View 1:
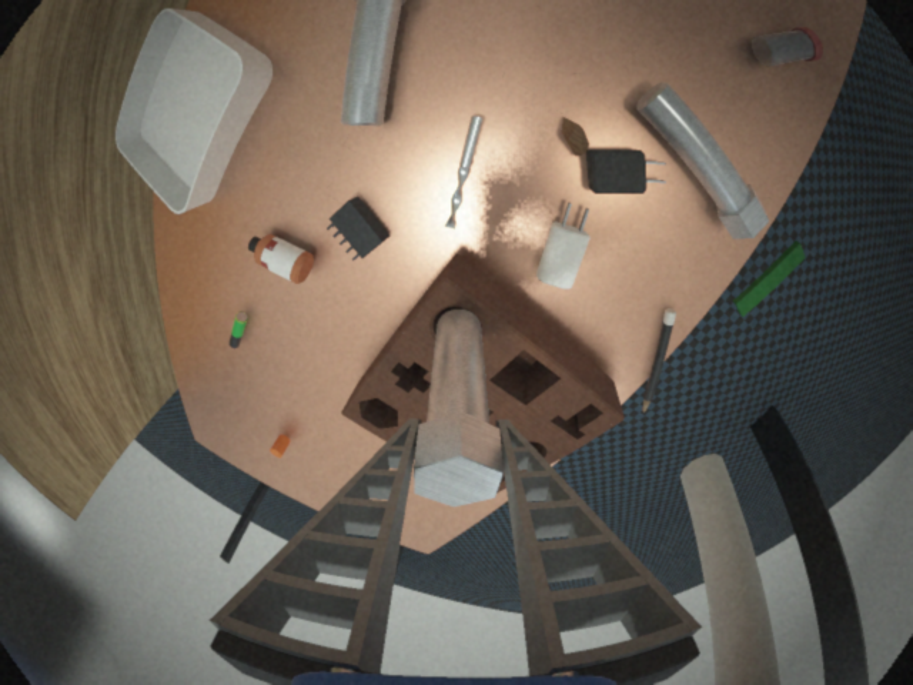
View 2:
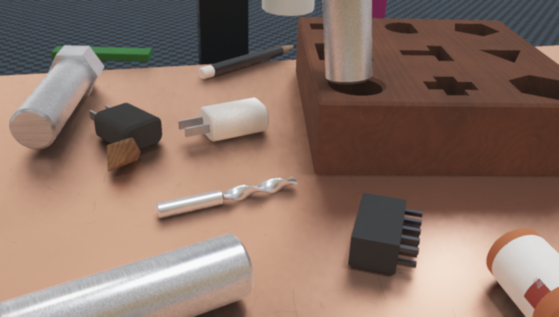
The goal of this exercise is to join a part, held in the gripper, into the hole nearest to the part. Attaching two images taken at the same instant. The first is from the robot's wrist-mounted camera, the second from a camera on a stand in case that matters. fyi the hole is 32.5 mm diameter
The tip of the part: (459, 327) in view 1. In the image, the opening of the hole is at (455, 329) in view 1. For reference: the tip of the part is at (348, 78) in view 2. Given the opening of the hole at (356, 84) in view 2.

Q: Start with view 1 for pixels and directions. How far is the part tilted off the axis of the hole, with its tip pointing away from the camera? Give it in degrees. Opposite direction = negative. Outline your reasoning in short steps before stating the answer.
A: If it were straight, the part would be seen about 33° from end-on
It's seen about 31° from end-on
Its rear end leans 33 - 31 = 2° closer to the camera, so its tip points farther from the camera
So: 2
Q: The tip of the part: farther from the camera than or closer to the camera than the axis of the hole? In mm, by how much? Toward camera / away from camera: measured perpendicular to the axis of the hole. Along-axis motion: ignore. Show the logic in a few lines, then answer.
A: View 1: tip at (459, 327), hole at (455, 329)
View 2: tip at (348, 78), hole at (356, 84)
Let g be the gap along the axis, d the offset away from view 1's camera, and s the offset to the right in view 1
s ≈ 1.7 mm
In view 1 it looks -2.3 mm out along the axis: 0.55 g + 0.83 d - 0.01 s = -2.3
In view 2 it looks 3.0 mm out along the axis: 0.93 g + 0.2 d + 0.3 s = 3.0
Solving: g = 3.8 mm, d = -5.3 mm
So: Closer, 5.3 mm
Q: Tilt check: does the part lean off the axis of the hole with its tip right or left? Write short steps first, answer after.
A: Tip at (459, 327)
50 mm back along its center line: (458, 375)
If it were straight, that would be at (444, 375)
The difference has a component of 13.4 px right
At about 1.86 px/mm, that's 13.4 / 1.86 = 7.2 mm
Its rear end leans asin(7.2 / 50) = 8° that way, so its tip points left
So: Left
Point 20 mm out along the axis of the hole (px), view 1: (450, 346)
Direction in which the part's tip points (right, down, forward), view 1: [0.02, -0.58, 0.82]
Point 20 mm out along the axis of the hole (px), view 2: (359, 53)
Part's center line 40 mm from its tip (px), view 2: (347, 13)
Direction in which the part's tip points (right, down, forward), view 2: [0.07, 0.92, 0.38]
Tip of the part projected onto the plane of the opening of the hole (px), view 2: (348, 84)
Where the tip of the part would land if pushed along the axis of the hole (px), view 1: (459, 324)
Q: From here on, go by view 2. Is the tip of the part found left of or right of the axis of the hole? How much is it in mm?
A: Left, 5.3 mm
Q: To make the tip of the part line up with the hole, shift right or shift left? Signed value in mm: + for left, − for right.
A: -5.3
